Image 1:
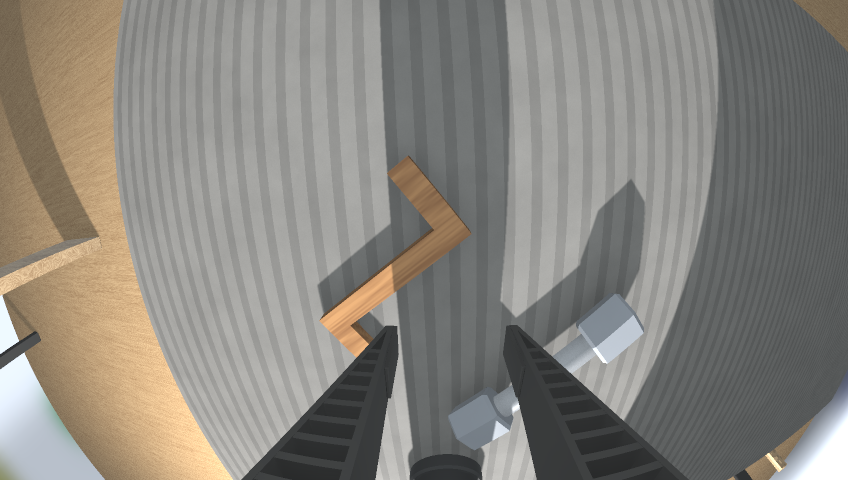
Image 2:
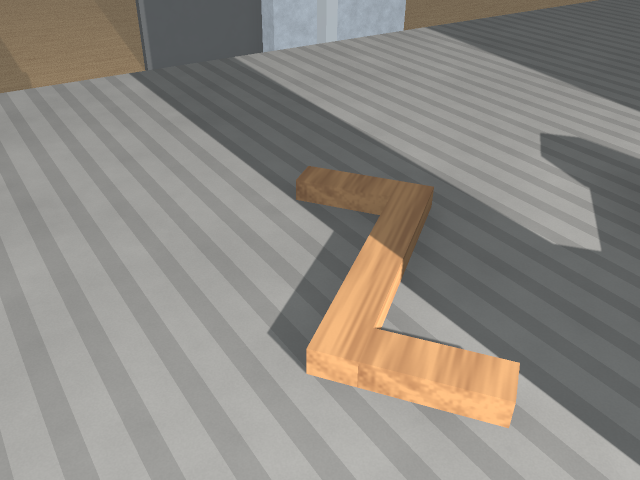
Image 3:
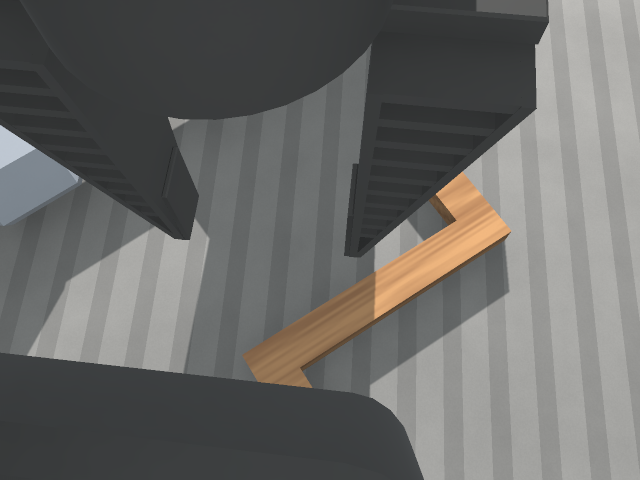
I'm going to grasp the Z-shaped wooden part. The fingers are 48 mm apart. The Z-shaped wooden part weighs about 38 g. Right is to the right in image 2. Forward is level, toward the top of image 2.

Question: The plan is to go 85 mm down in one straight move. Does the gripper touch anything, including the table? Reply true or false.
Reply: false
